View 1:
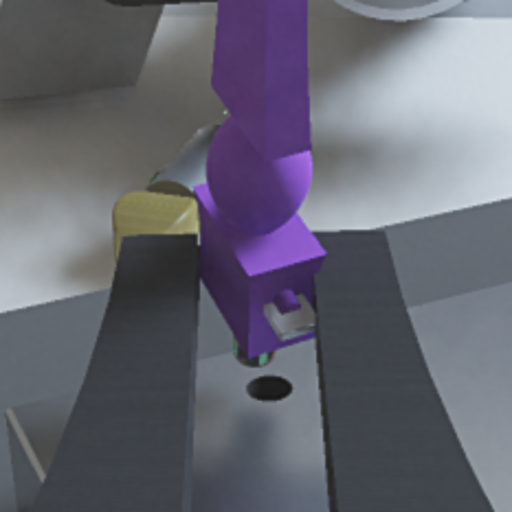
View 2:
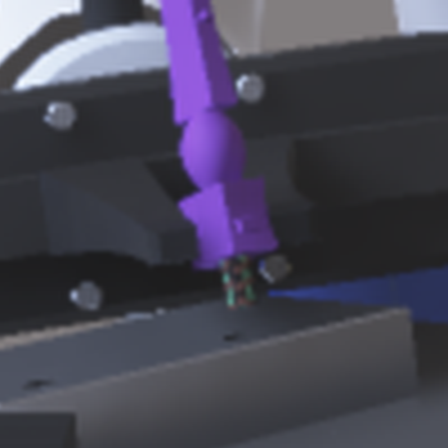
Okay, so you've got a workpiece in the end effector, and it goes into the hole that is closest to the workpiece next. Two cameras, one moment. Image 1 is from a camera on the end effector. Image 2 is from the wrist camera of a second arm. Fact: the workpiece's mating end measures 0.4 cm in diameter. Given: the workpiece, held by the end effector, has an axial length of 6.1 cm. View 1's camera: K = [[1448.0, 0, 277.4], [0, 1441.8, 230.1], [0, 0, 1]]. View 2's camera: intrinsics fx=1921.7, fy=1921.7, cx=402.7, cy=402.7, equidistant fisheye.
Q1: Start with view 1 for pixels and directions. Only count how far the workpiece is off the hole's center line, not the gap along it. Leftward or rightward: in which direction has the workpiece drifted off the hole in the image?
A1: Leftward

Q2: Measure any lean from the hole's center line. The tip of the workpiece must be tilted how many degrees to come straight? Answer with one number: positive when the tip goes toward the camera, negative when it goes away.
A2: +13.7°

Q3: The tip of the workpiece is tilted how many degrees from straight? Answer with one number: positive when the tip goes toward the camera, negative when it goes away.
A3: -13.7°

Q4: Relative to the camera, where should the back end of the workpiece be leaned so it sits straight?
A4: Away from the camera

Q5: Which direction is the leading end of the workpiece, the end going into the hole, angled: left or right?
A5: left

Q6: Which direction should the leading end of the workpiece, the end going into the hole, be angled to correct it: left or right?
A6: right

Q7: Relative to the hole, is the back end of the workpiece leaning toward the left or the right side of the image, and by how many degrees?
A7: Toward the right side, 1.8 degrees
